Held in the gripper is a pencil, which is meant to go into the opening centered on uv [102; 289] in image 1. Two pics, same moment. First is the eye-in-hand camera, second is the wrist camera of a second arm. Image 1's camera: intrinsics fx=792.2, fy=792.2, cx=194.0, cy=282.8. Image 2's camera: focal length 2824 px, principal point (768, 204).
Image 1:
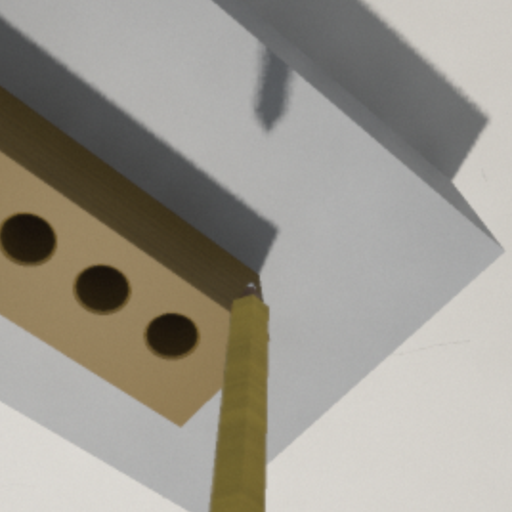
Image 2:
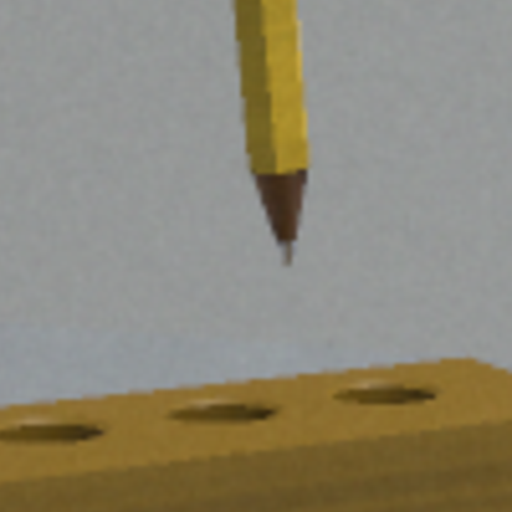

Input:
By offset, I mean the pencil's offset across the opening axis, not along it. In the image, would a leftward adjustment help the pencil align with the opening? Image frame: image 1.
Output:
Yes
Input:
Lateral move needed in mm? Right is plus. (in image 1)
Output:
-33.0 mm
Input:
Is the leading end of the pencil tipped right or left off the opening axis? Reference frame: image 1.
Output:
right
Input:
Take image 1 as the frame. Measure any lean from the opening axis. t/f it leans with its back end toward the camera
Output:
true
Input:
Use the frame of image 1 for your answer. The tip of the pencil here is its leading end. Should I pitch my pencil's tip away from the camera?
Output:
No.
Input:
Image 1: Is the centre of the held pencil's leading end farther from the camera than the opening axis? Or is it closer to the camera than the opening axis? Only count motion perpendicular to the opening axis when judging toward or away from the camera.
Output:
closer
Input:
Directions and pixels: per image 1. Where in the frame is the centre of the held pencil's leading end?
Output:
(251, 284)
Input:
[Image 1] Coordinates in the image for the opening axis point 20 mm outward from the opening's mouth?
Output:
(92, 337)
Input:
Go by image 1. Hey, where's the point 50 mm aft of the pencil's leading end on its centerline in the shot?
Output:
(242, 426)
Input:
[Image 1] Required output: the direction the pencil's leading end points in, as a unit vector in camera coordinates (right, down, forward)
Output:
[0.09, -0.45, 0.89]
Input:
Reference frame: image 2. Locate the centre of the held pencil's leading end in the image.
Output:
(288, 264)
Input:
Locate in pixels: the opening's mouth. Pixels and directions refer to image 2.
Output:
(221, 410)
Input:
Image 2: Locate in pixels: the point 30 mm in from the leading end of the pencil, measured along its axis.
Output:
(267, 25)
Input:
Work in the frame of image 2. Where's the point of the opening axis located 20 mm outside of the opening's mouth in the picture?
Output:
(221, 234)
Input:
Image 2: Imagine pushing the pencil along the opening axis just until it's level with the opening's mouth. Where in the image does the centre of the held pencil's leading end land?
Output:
(288, 352)
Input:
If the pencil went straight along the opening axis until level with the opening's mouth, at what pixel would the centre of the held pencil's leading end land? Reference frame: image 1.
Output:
(247, 260)
